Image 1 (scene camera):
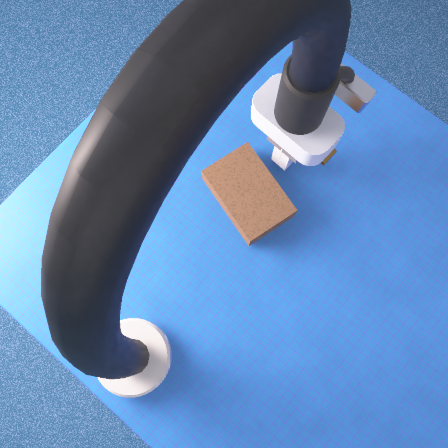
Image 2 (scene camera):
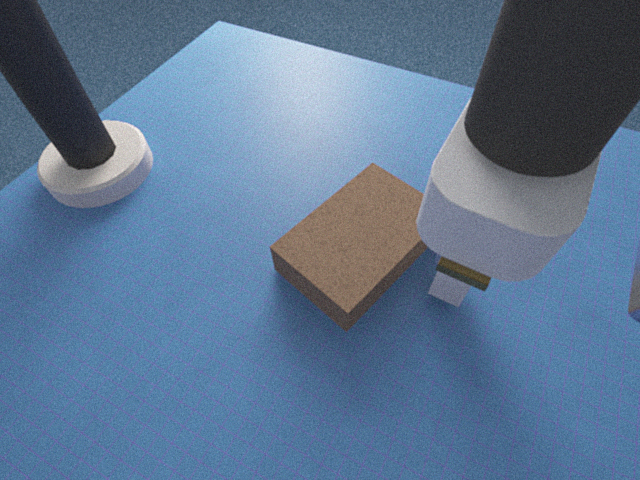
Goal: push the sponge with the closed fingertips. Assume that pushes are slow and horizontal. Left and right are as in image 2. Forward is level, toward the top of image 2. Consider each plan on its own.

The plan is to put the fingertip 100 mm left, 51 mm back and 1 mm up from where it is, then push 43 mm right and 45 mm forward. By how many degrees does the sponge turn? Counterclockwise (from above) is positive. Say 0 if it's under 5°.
18

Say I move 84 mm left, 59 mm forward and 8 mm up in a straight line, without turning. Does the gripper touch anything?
Yes

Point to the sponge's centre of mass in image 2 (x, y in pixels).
(360, 240)
